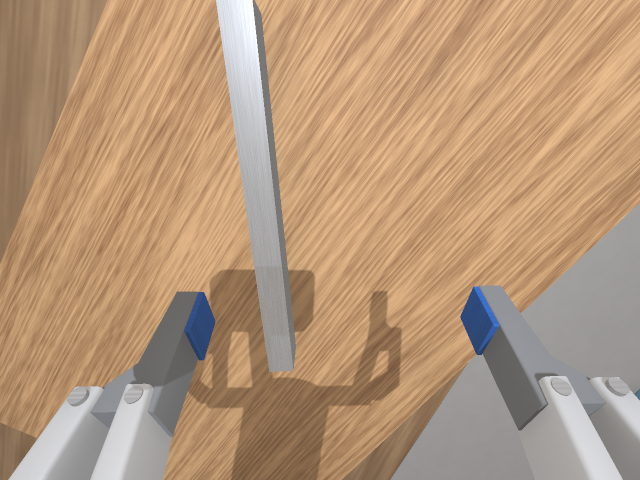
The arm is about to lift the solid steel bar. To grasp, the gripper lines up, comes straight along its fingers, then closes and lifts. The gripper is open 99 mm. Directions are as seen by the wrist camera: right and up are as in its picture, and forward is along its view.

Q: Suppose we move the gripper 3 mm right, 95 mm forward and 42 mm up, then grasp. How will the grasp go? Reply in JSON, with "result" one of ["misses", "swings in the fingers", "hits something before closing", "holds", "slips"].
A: {"result": "hits something before closing"}

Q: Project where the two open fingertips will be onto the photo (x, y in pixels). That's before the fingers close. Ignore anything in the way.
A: [264, 216] and [405, 213]

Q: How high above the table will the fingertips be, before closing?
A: 11 mm

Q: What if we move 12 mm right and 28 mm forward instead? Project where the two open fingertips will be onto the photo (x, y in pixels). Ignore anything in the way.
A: [255, 294] and [462, 290]

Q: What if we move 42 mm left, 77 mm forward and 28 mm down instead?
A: [187, 324] and [342, 321]

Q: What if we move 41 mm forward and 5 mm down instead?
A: [238, 299] and [428, 296]

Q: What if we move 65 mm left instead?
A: [43, 307] and [297, 302]

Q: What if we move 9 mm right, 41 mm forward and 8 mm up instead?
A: [256, 273] and [445, 270]

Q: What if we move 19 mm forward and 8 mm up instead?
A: [225, 279] and [445, 275]
